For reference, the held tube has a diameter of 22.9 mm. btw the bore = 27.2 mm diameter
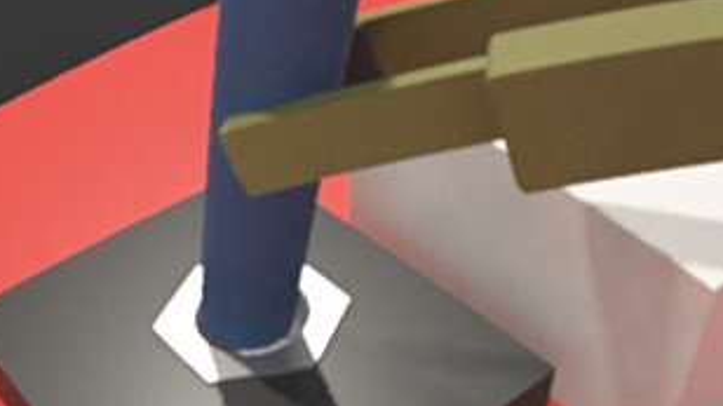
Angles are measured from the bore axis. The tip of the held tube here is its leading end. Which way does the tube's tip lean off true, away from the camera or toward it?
Away
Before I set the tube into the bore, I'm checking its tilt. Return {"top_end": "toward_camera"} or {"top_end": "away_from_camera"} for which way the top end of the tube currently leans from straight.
{"top_end": "toward_camera"}
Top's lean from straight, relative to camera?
14° toward the camera.
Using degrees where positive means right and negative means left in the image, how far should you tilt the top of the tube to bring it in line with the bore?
-8°
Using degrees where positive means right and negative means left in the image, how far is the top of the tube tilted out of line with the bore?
8°
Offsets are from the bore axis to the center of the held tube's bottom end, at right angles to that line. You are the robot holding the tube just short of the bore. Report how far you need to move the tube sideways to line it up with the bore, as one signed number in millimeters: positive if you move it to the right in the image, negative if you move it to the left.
+0.9 mm
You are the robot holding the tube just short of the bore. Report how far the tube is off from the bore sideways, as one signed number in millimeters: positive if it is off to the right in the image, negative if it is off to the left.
-0.9 mm
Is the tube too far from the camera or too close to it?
Too close to the camera, by 2.5 mm.
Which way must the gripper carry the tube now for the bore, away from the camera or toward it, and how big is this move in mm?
Away from the camera, 2.5 mm.
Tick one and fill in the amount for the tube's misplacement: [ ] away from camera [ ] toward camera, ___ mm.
Toward camera, 2.5 mm
